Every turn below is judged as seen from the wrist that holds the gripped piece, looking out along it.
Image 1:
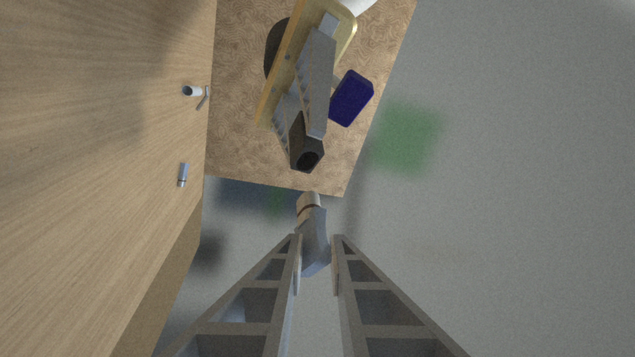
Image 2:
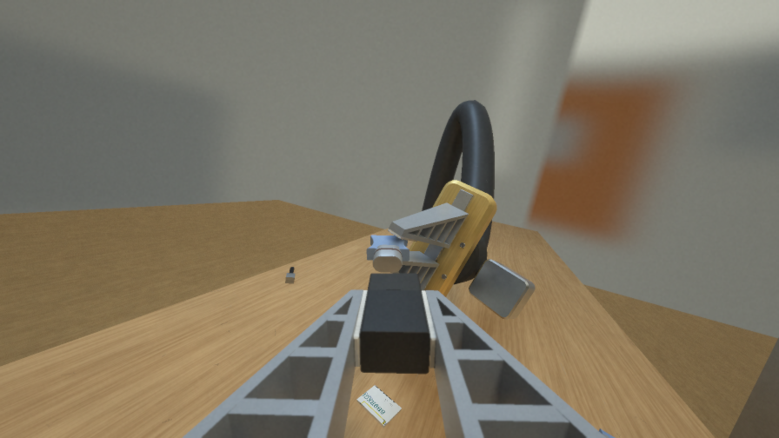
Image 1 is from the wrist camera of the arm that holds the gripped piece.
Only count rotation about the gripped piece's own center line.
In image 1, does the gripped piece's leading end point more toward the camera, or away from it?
Away

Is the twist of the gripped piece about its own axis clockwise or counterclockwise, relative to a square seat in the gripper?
Clockwise
